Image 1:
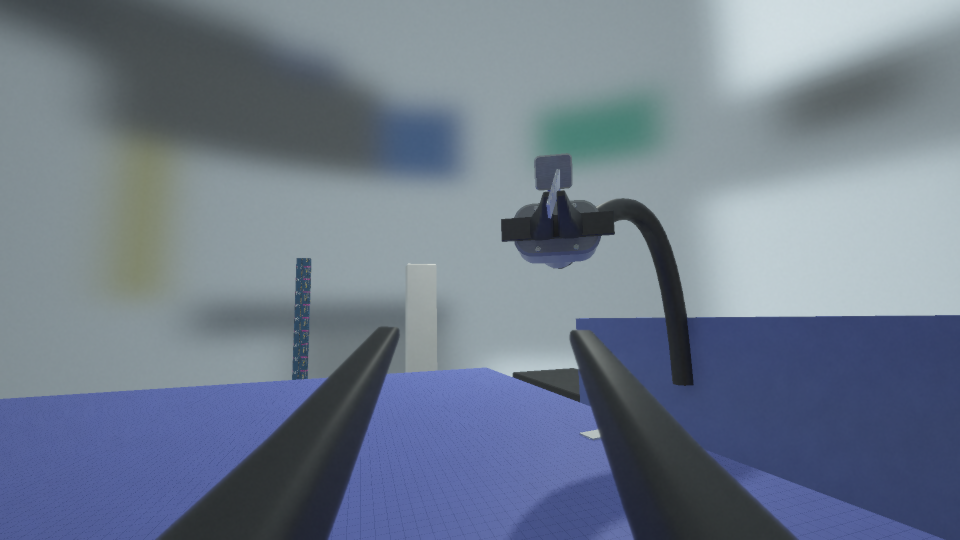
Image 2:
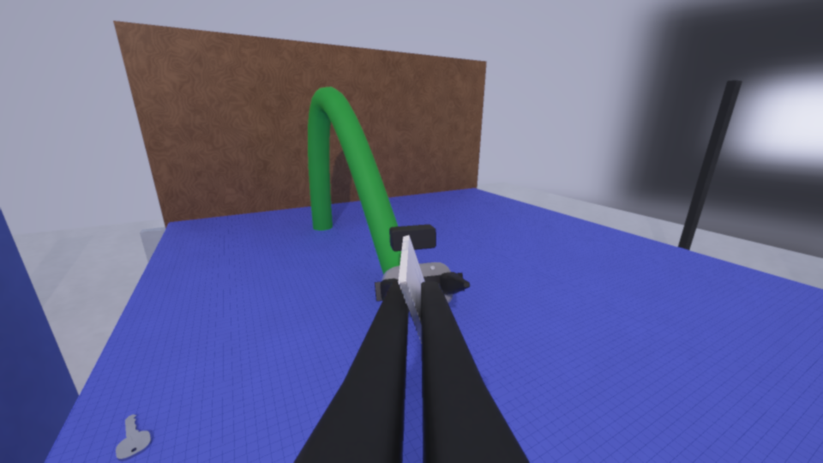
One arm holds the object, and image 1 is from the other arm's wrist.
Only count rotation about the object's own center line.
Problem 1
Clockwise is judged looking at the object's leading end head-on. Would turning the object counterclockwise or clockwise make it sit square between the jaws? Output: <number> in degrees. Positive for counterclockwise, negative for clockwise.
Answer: 18
